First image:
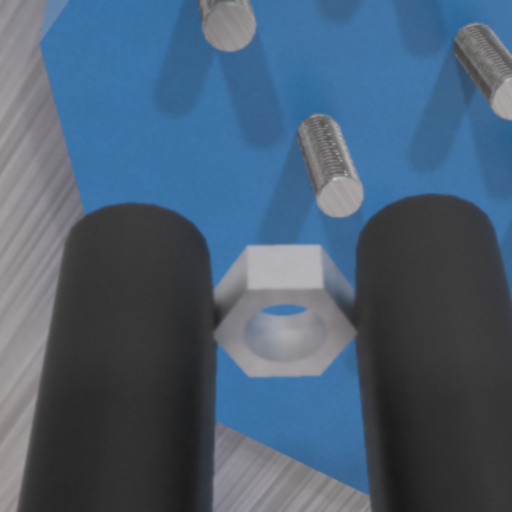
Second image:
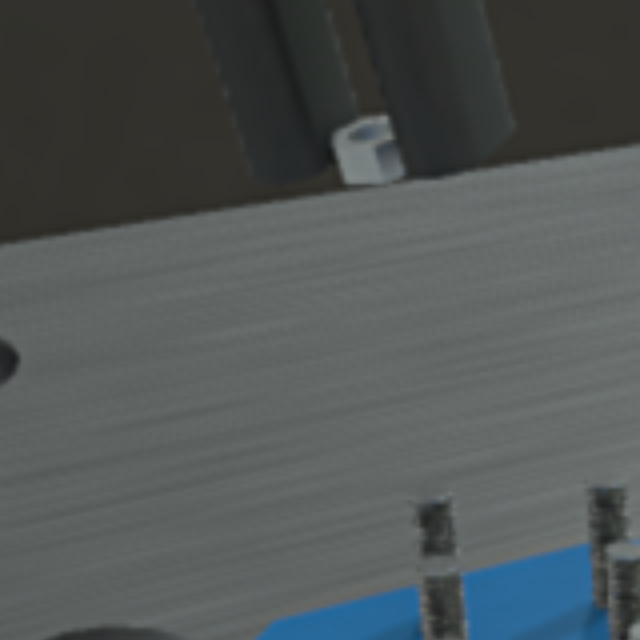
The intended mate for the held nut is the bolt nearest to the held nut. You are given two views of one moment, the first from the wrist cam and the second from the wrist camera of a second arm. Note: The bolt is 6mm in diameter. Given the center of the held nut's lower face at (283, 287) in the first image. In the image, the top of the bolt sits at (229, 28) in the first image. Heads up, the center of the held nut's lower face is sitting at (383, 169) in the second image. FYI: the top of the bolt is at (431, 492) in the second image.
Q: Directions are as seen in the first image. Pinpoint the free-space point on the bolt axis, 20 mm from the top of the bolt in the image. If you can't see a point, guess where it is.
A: (246, 100)
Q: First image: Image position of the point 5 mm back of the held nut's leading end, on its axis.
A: (285, 333)
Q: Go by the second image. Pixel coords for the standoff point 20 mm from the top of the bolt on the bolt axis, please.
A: (418, 354)
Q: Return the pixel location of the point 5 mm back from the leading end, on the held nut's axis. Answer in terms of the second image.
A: (372, 132)
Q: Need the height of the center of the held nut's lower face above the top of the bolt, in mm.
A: 46.1
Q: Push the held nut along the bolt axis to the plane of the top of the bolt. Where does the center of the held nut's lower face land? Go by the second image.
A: (416, 505)
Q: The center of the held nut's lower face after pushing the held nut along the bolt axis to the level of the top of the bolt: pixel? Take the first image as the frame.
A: (234, 69)
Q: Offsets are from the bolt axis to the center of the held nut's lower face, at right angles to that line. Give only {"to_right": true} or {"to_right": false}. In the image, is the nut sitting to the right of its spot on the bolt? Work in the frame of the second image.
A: {"to_right": false}
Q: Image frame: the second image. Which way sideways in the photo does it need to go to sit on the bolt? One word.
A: right
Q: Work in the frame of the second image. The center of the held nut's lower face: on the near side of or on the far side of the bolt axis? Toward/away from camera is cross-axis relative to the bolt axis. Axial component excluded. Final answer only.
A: near side
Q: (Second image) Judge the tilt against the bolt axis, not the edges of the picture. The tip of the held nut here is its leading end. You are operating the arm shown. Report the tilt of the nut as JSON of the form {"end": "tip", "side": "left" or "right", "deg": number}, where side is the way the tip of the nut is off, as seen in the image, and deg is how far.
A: {"end": "tip", "side": "right", "deg": 10}
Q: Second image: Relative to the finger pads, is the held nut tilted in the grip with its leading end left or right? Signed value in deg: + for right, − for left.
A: 0
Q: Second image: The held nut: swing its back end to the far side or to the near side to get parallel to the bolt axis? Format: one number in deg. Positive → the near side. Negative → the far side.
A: -7
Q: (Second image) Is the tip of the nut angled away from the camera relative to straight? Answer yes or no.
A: yes
